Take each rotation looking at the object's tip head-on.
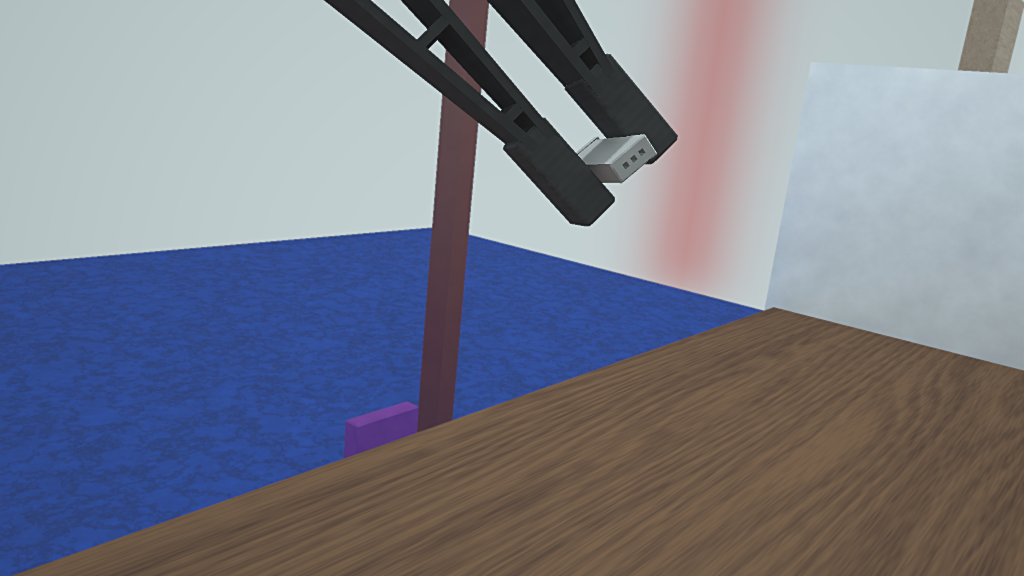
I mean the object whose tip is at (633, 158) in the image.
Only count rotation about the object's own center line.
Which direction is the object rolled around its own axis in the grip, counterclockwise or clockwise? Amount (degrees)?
clockwise, 6 degrees

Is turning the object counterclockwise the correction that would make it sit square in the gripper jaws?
yes
